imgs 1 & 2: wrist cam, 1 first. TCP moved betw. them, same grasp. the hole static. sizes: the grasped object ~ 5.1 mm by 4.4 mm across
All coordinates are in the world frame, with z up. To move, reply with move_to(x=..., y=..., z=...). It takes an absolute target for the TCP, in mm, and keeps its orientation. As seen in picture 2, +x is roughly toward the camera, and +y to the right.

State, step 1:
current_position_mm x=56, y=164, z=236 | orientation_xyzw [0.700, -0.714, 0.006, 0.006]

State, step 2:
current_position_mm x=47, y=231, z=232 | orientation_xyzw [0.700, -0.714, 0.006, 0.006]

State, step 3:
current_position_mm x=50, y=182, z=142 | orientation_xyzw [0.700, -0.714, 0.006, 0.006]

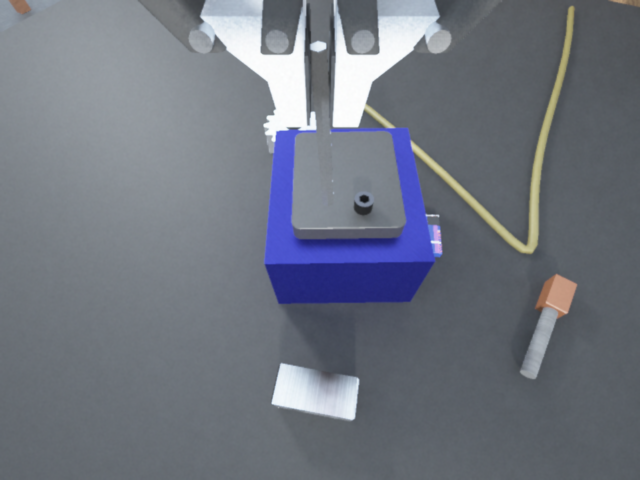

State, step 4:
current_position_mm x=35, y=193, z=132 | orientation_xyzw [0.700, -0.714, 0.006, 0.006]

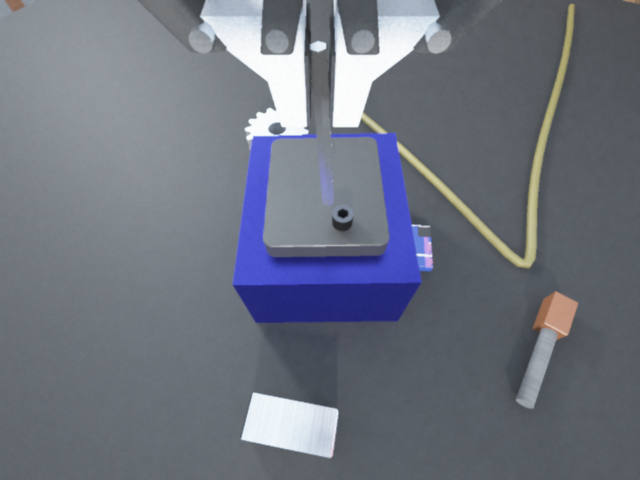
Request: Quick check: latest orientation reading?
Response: [0.700, -0.714, 0.006, 0.006]
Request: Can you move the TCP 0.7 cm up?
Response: move_to(x=35, y=193, z=139)
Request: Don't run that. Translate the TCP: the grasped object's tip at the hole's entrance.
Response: move_to(x=33, y=200, z=121)
